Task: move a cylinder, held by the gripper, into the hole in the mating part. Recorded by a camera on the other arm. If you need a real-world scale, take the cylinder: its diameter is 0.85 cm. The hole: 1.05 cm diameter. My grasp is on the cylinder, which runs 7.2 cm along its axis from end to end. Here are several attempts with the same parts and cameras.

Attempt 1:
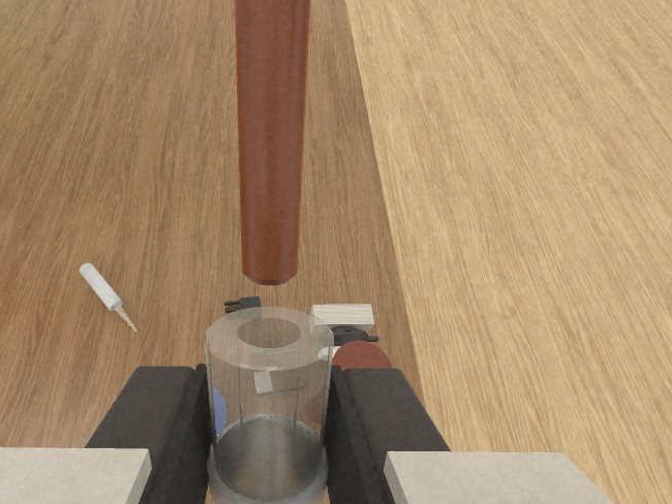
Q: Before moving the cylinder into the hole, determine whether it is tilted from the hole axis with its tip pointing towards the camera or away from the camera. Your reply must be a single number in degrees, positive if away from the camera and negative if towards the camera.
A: 0
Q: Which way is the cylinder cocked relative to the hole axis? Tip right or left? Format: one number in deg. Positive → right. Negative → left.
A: 0

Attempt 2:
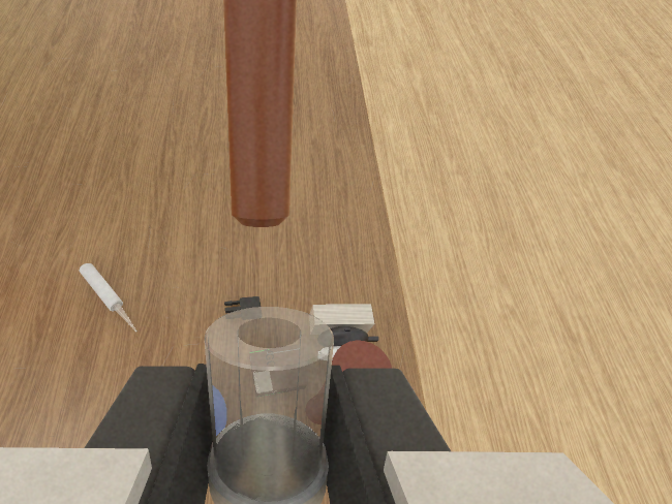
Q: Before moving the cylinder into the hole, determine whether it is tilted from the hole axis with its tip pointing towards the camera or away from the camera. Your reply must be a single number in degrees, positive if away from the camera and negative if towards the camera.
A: 0
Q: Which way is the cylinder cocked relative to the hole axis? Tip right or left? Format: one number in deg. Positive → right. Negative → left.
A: 0

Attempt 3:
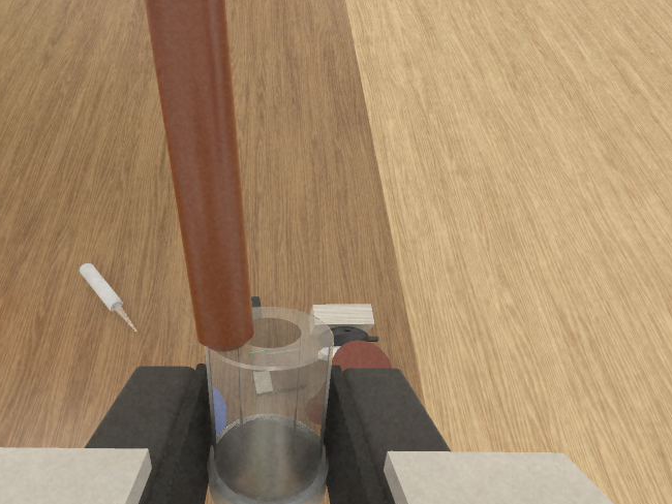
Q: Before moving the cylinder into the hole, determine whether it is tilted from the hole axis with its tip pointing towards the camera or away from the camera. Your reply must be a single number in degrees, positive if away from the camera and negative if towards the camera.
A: -4
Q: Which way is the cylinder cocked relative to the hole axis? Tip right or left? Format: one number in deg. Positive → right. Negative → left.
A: 4

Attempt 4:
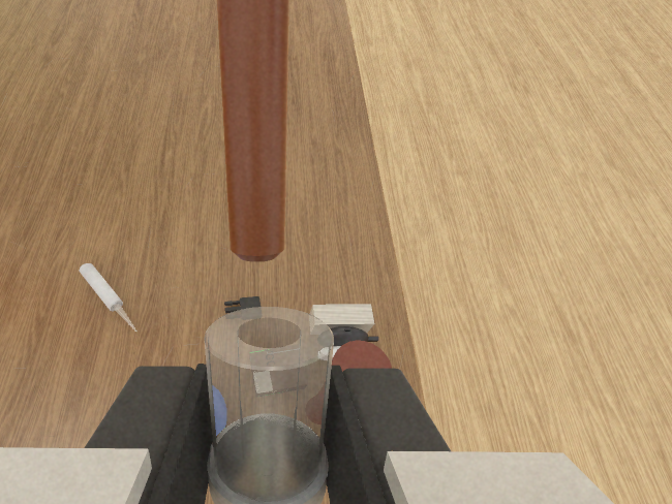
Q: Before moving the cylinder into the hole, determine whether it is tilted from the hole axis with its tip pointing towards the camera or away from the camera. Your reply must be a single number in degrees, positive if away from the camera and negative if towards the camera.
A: 1
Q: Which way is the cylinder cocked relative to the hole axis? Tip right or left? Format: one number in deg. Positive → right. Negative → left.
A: 1

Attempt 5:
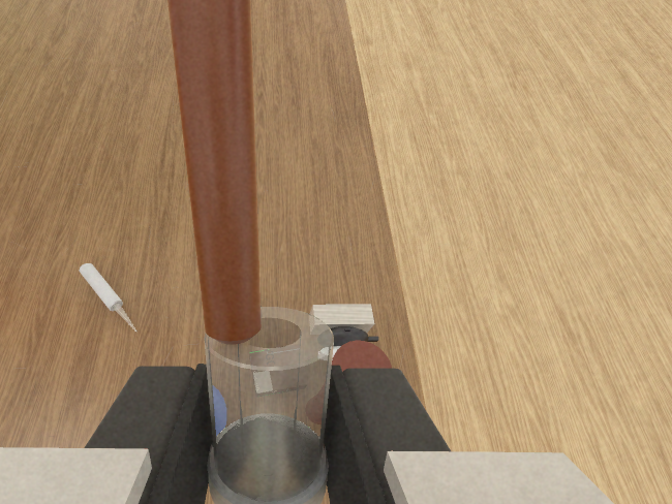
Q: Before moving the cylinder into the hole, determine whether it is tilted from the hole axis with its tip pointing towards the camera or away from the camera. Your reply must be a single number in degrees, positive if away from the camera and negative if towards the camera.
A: 0
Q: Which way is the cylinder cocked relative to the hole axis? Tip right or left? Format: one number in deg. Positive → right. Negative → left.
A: 2

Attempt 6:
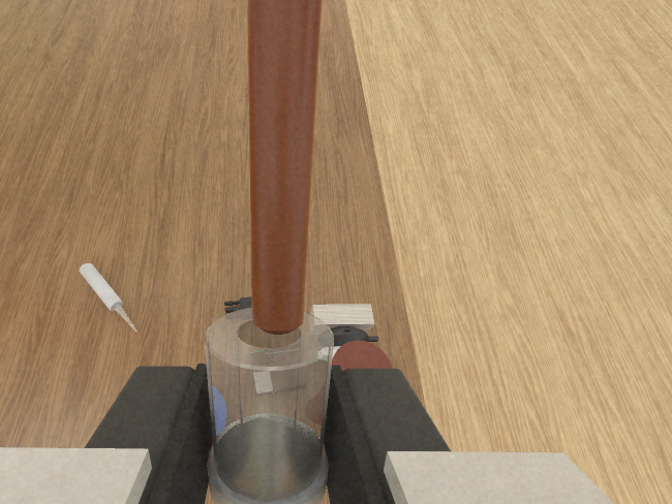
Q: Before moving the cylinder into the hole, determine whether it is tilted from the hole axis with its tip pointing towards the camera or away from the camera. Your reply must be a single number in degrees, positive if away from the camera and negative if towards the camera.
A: 0
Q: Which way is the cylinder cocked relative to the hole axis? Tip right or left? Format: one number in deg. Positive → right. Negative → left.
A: 0

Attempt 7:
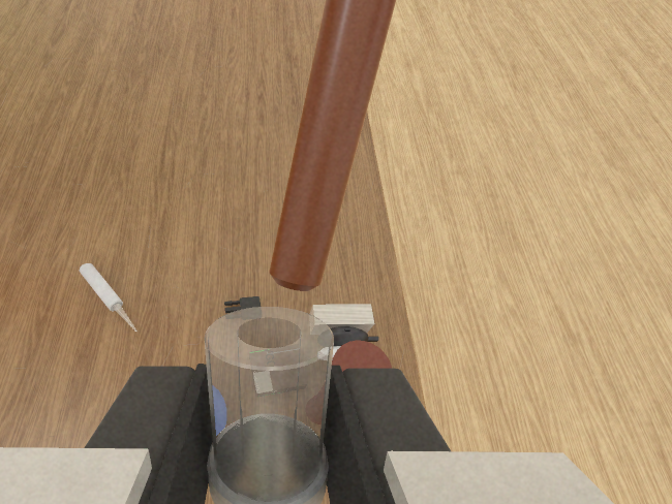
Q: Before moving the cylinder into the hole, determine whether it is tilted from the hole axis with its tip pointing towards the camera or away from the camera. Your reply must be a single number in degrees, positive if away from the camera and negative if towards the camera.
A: -6
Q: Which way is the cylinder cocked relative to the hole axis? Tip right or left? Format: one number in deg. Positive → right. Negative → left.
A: -11
